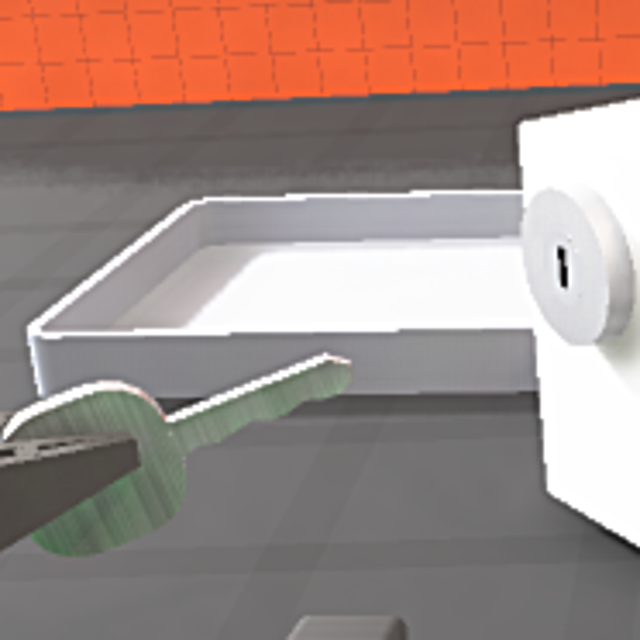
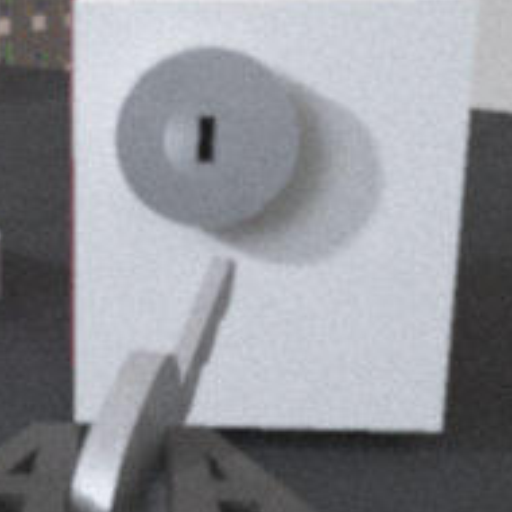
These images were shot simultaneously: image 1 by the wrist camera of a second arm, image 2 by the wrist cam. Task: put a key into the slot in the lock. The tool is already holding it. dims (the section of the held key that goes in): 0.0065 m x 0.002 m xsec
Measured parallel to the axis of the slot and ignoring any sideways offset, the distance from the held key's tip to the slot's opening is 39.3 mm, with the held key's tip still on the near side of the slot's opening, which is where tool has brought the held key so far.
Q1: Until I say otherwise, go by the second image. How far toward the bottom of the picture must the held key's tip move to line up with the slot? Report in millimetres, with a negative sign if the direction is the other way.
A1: -7.6
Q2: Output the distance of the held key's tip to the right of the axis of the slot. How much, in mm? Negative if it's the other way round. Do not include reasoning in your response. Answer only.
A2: -0.2
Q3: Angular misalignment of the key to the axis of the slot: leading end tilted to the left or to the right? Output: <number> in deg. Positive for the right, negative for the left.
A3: 16
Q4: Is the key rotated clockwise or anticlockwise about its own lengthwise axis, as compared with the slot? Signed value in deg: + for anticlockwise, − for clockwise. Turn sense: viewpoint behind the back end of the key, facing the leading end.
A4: 0
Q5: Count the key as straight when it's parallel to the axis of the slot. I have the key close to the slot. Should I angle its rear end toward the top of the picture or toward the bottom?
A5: Top
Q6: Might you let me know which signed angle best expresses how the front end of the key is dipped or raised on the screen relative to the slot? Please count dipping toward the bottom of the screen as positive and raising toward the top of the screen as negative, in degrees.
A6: -14°
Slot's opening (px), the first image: (563, 267)
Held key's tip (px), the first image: (351, 367)
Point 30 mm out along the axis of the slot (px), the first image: (401, 308)
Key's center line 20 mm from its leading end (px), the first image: (228, 416)
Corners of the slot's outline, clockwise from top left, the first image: (557, 245), (565, 248), (568, 290), (560, 286)
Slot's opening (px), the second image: (206, 139)
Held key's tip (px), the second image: (226, 268)
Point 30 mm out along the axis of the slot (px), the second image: (224, 186)
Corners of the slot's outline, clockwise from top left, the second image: (198, 116), (215, 116), (214, 163), (196, 163)
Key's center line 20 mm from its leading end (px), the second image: (187, 369)
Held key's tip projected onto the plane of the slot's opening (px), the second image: (202, 189)
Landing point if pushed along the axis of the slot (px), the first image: (565, 310)
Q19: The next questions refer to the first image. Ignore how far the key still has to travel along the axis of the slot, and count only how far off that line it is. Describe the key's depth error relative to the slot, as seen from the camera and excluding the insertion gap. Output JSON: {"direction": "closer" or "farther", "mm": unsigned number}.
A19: {"direction": "farther", "mm": 3.0}
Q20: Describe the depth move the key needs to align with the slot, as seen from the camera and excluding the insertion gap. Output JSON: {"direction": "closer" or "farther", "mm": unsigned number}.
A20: {"direction": "closer", "mm": 3.0}
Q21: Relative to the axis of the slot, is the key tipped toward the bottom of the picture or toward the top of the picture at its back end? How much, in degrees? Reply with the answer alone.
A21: 7 degrees down
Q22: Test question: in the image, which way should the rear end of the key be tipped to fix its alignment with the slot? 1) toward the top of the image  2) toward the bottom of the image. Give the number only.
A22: 1
